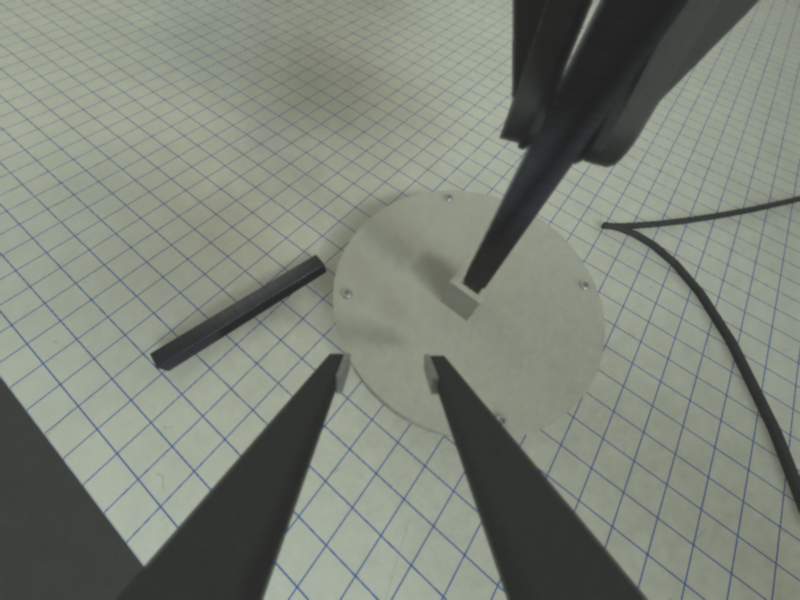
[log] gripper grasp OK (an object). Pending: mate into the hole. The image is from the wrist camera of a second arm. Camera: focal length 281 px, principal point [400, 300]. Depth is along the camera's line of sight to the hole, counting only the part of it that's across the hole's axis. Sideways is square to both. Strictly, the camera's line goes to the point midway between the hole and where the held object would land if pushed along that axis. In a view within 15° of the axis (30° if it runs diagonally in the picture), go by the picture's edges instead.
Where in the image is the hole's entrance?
[474, 280]

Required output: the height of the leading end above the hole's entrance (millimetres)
14.9 mm

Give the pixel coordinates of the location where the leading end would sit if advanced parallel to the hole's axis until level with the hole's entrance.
[468, 290]

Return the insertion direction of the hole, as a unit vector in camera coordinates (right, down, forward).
[-0.06, 0.43, 0.90]

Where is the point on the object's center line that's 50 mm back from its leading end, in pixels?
[527, 191]

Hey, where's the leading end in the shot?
[477, 275]

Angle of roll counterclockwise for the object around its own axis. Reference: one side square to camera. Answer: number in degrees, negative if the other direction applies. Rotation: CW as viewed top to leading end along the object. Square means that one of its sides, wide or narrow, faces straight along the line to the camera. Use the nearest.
8

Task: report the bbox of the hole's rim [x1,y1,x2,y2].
[460, 267, 489, 293]

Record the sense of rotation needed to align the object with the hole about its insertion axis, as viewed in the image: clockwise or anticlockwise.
clockwise

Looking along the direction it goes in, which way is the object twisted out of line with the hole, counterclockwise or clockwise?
It's twisted 16° counterclockwise out of line.

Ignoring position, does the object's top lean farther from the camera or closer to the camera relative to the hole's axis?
closer

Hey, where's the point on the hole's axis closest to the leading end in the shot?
[484, 263]

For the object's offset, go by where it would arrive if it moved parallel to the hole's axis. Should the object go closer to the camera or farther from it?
Farther

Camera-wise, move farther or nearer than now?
Farther

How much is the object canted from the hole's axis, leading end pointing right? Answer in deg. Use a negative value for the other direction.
1

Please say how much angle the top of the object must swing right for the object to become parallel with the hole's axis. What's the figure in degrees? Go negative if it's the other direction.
1

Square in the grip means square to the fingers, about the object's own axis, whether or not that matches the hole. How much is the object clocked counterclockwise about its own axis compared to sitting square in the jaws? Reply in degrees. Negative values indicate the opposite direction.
-4
